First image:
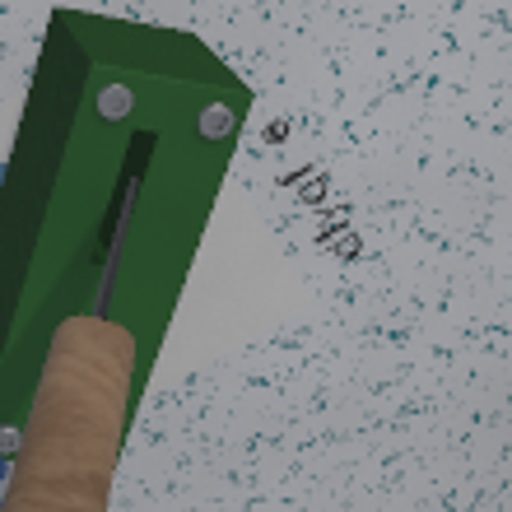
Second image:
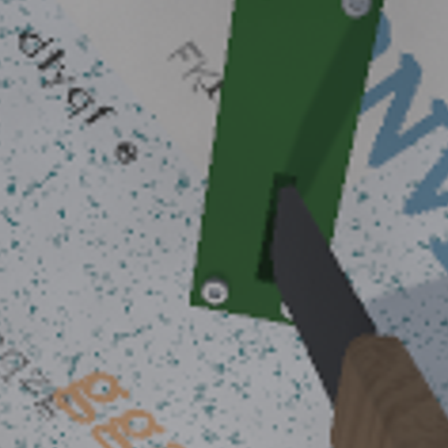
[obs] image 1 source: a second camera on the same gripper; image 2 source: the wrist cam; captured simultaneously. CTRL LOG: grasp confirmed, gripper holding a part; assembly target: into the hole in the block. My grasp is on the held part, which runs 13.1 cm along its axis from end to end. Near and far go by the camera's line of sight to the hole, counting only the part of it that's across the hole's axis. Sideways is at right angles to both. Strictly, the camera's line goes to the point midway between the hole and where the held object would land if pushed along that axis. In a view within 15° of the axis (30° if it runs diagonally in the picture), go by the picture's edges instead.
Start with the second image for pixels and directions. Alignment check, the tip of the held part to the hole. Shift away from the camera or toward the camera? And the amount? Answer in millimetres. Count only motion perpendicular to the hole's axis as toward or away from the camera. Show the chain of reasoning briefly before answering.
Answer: The second image: leading end at (276,220), hole at (275,229)
The first image: leading end at (121,223), hole at (123,201)
Let g be the gap along the axis, d the offset away from the second image's camera, and s the offset to the right in the second image
s ≈ 0.0 mm
In the second image it looks -2.1 mm out along the axis: 0.4 g + 0.92 d = -2.1
In the first image it looks 3.3 mm out along the axis: 0.42 g - 0.66 d - 0.62 s = 3.3
Solving: g = 2.5 mm, d = -3.4 mm
Final answer: 3.4 mm away

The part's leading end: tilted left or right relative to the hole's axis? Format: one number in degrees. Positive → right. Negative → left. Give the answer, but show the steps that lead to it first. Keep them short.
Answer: Leading end at (276,220)
50 mm back along its center line: (334,333)
If it were straight, that would be at (257,327)
The difference has a component of 77.4 px right
At about 5.52 px/mm, that's 77.4 / 5.52 = 14.0 mm
Its tail end leans asin(14.0 / 50) = 16° that way, so its leading end points left
Final answer: -16
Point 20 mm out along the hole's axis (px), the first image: (148,244)
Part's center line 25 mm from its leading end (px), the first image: (108,273)
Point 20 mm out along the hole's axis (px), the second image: (268,267)
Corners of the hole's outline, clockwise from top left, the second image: (275,172), (296,177), (275,283), (255,279)
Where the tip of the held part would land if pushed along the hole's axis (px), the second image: (277,216)
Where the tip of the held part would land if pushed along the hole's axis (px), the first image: (118,218)
